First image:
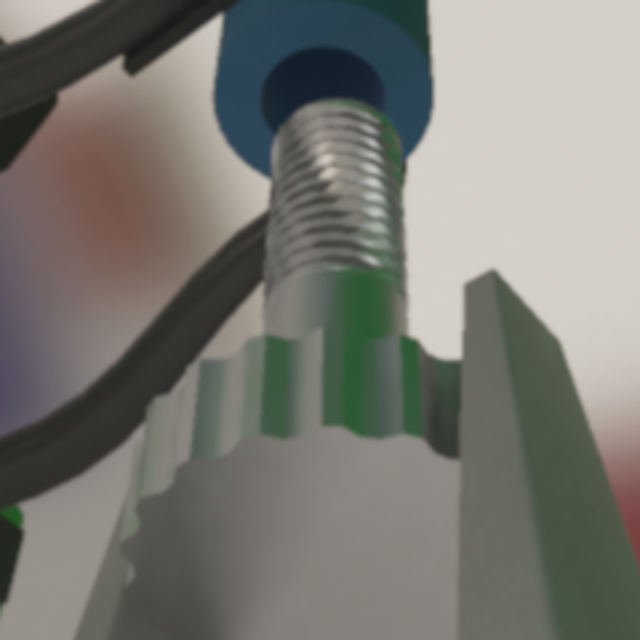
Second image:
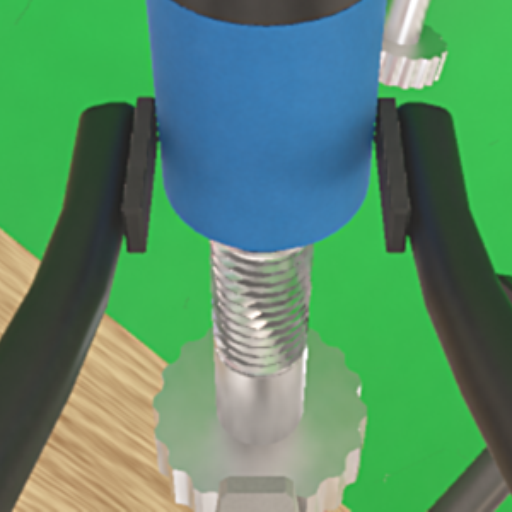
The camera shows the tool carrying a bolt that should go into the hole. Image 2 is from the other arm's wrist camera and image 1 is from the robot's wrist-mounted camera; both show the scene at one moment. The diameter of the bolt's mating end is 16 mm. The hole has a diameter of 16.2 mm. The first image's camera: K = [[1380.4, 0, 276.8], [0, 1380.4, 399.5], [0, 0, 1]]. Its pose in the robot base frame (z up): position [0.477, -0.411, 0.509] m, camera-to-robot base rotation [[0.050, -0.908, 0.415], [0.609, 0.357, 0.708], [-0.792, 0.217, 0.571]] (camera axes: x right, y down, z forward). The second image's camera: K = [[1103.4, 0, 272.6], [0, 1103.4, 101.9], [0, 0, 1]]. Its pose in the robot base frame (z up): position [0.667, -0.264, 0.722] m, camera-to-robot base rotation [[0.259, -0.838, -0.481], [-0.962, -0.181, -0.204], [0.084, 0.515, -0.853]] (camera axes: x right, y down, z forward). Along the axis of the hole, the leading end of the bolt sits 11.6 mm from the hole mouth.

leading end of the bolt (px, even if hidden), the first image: (337, 150)
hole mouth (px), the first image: (323, 102)
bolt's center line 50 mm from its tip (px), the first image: (334, 458)
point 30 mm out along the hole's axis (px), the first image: (317, 251)
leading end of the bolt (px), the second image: (261, 215)
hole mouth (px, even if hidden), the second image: (266, 170)
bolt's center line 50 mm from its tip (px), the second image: (259, 400)
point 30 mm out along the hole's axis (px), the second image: (266, 301)
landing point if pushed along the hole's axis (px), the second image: (261, 160)
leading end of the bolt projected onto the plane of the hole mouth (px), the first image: (338, 97)

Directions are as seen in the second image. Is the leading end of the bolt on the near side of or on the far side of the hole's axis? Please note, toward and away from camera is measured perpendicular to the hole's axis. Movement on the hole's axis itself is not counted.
far side

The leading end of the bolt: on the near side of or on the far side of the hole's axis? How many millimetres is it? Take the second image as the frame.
far side, 2.0 mm

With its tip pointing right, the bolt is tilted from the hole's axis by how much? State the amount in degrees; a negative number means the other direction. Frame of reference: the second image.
1

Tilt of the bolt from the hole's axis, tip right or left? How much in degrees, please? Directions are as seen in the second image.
right, 1 deg

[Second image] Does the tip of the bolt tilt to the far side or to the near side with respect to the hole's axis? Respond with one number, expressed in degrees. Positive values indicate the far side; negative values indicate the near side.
0
